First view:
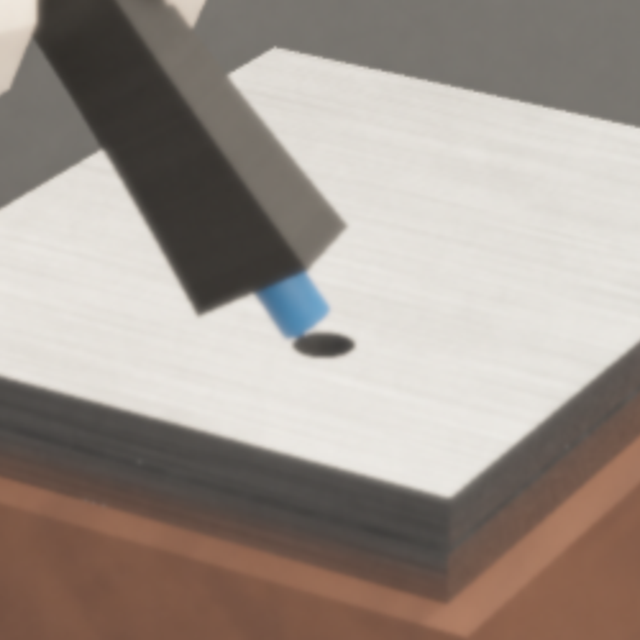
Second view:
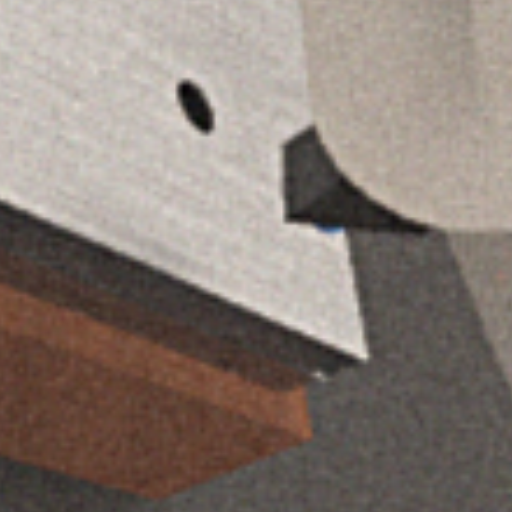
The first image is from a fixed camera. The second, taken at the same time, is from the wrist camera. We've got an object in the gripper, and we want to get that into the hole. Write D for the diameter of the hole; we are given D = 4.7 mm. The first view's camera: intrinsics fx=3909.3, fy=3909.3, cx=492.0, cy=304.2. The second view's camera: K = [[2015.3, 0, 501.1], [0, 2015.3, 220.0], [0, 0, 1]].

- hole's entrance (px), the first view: (323, 345)
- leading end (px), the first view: (307, 323)
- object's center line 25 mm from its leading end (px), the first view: (114, 38)
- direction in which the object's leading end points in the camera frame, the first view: [0.53, 0.81, 0.25]
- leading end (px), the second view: (327, 210)
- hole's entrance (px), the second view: (196, 106)
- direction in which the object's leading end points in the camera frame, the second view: [-0.48, 0.32, 0.82]
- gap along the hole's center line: 7.3 mm
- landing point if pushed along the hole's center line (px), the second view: (251, 244)
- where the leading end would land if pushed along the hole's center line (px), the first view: (307, 413)
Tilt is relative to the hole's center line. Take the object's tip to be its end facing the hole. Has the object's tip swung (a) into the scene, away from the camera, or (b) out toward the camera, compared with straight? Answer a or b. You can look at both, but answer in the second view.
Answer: a
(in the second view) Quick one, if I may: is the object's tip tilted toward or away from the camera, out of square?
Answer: Away
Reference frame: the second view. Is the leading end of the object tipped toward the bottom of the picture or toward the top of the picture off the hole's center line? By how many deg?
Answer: down, 9°
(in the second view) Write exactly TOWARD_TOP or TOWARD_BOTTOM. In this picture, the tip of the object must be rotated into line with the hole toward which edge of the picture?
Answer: TOWARD_TOP
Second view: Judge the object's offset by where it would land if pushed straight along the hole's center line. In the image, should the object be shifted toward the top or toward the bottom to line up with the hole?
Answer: Toward the top
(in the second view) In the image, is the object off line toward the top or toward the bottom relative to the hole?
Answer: Toward the bottom
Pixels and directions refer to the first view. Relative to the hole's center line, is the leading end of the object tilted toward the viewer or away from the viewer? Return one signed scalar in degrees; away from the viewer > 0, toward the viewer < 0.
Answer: -9
